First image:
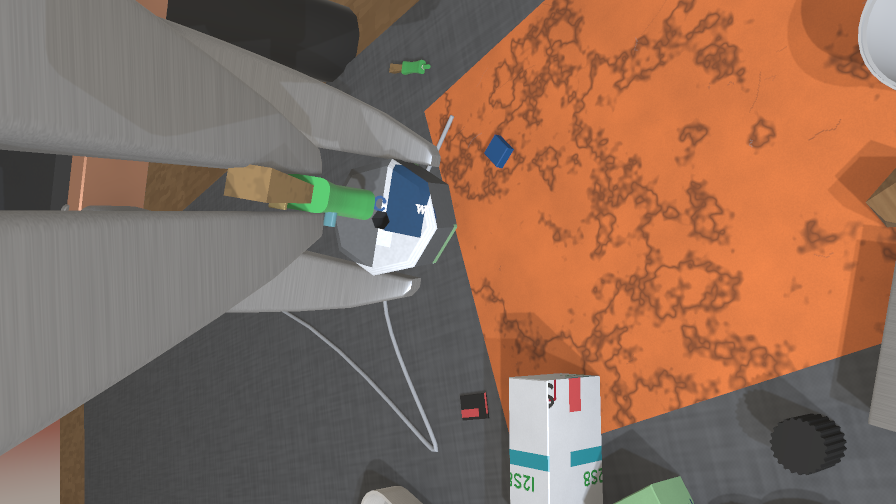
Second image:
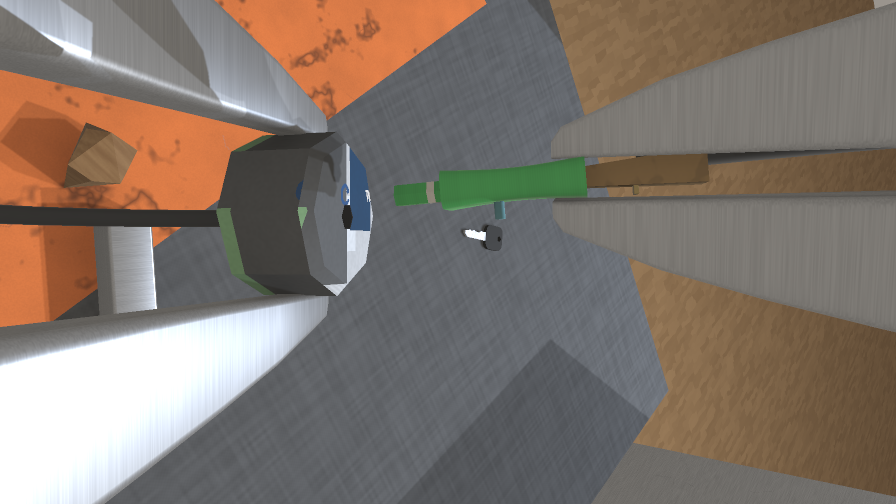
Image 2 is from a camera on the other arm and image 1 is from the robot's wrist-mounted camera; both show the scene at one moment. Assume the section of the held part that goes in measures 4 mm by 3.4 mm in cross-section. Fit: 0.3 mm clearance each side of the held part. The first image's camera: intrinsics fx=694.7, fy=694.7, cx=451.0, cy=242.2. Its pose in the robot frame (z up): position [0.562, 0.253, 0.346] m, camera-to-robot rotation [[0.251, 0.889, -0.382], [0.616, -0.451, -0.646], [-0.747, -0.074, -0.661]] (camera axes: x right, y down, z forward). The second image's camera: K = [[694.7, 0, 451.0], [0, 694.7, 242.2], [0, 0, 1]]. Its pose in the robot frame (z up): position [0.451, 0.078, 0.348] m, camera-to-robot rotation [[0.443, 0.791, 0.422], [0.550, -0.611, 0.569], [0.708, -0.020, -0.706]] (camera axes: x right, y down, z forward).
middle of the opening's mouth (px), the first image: (380, 219)
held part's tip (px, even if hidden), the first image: (365, 205)
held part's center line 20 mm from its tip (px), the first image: (327, 197)
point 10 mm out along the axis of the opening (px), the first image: (361, 220)
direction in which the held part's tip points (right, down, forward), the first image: [0.24, 0.02, 0.97]
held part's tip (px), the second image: (396, 196)
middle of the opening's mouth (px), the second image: (347, 216)
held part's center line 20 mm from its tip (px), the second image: (514, 184)
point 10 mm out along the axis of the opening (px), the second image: (402, 216)
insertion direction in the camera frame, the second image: [-0.96, 0.00, 0.26]
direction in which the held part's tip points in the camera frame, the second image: [-0.98, 0.08, 0.18]
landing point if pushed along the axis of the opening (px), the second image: (347, 197)
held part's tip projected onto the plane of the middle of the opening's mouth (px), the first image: (382, 205)
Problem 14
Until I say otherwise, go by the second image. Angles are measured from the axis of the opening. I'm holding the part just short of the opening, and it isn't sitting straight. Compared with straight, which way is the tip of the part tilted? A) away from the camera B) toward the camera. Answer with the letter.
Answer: B
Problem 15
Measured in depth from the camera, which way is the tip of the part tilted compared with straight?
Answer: Toward the camera
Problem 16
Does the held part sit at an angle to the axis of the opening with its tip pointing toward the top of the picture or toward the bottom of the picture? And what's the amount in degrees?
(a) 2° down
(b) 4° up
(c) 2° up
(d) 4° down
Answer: d
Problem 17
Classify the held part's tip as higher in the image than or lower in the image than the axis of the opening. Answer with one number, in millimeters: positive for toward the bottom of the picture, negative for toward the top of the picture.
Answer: -3.4
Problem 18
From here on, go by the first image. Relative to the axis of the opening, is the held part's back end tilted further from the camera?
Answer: no
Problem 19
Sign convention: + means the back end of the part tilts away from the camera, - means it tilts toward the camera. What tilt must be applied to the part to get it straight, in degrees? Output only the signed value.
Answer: +5
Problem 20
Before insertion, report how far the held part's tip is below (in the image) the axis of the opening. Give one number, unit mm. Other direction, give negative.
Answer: -3.4
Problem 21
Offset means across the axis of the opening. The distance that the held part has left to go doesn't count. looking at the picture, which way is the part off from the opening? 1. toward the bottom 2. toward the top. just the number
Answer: 2
